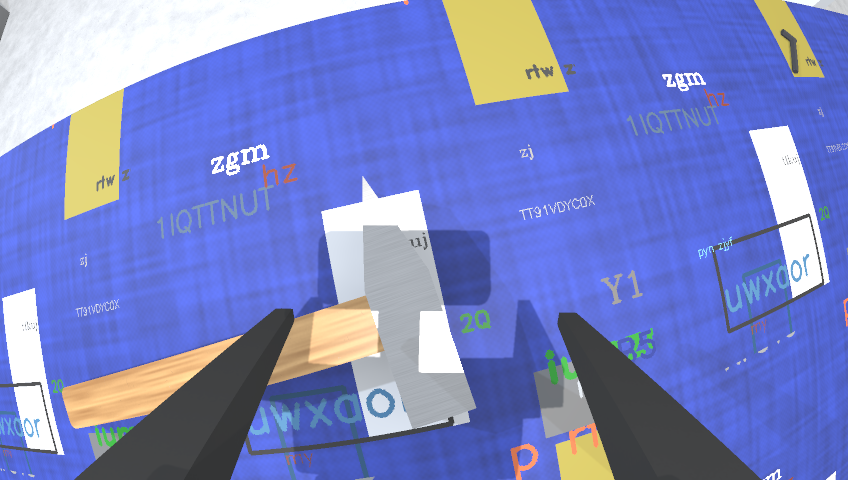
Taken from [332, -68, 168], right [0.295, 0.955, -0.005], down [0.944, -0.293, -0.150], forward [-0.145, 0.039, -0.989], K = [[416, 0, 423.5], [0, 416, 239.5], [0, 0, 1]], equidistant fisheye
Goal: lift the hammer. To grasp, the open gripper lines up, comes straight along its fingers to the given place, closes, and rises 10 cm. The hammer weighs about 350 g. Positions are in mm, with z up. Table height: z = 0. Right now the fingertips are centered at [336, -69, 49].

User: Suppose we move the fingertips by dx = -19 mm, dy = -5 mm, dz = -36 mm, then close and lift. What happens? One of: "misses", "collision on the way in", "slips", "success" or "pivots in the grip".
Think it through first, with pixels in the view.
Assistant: Open fingertips: [298, 267] and [503, 271]
Their height above the table: 13 mm
Way in: clear.
The fingers overlap it by 14 mm from their tips.
Width at the pads: 26 mm
Once gripped, the pads press on it about 10° from head-on.
Weight: about 350 g
Center of mass: [384, 327]
The pads can hold that.
Answer: success
